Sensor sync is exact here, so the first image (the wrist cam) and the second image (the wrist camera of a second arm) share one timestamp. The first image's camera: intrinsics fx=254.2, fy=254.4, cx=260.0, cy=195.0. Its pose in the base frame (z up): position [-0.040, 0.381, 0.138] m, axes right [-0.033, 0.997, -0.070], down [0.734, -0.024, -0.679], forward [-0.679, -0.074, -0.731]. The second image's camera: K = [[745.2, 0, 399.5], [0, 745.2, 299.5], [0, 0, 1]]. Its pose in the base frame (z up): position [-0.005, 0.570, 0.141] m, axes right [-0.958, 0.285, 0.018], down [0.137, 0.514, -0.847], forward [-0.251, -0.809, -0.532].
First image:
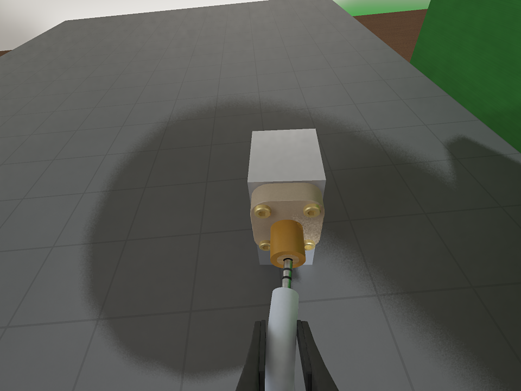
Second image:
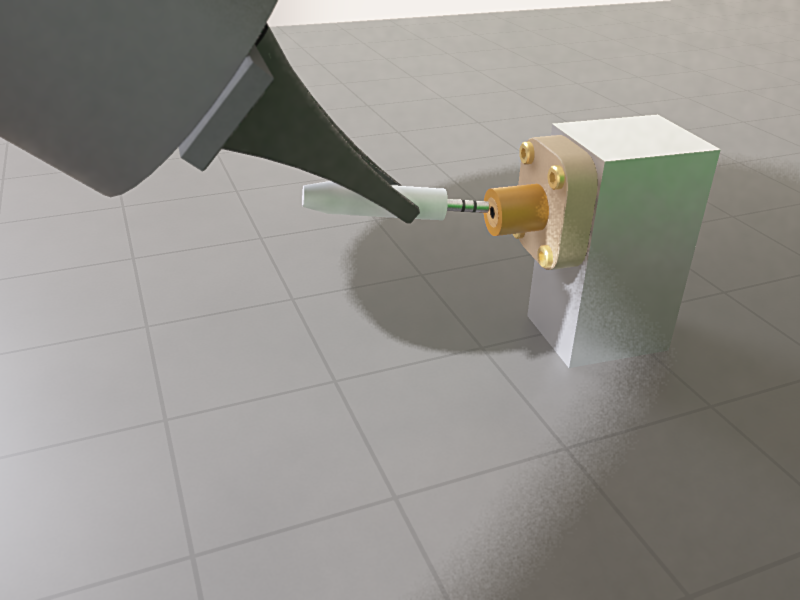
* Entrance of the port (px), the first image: (287, 260)
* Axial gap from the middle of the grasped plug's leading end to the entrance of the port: 1 mm
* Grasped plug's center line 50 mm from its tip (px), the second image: (320, 197)

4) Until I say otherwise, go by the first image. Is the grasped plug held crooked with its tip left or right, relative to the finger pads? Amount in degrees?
Right, 8 deg

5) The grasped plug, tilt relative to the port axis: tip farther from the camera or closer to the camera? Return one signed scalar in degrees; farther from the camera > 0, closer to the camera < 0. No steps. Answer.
7

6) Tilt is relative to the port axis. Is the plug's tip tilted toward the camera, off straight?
No.

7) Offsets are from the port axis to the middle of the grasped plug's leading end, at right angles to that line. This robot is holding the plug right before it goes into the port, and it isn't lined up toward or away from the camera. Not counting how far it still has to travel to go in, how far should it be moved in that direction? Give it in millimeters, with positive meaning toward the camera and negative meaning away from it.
-2 mm
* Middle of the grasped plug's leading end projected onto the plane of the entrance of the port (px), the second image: (493, 206)
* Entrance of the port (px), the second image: (492, 212)
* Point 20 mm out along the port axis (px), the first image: (290, 312)

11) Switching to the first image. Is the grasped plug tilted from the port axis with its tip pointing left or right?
Right

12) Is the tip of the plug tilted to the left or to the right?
The tip is tilted to the right.
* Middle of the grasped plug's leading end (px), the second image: (488, 207)
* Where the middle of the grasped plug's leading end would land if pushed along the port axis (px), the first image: (288, 257)
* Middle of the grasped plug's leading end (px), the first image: (288, 261)
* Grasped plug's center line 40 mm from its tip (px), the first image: (277, 383)
